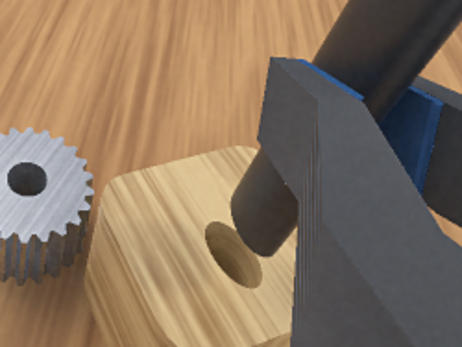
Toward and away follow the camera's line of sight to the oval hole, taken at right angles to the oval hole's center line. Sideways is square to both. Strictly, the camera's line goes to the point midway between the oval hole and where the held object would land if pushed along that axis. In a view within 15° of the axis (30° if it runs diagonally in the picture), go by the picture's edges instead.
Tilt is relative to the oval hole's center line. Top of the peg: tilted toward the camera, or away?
Toward
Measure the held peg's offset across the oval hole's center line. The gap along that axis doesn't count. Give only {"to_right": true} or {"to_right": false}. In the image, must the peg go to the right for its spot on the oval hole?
{"to_right": false}
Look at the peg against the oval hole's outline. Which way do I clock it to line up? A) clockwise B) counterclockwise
B
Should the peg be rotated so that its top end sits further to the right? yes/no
no
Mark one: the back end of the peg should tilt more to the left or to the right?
left
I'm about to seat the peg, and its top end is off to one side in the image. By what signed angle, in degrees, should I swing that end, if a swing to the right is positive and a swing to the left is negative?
-4°
